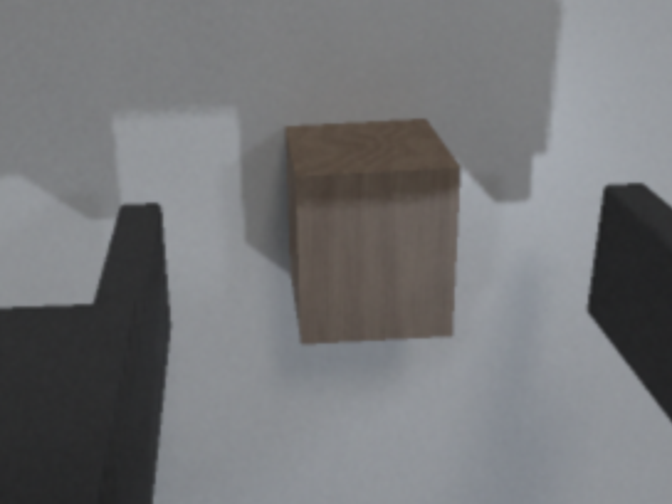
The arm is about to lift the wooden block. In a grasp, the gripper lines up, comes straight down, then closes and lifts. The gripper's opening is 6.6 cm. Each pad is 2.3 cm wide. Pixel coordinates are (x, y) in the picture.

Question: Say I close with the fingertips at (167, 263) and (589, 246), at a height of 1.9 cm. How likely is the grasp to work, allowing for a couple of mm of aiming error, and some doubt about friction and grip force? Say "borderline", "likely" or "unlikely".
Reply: borderline
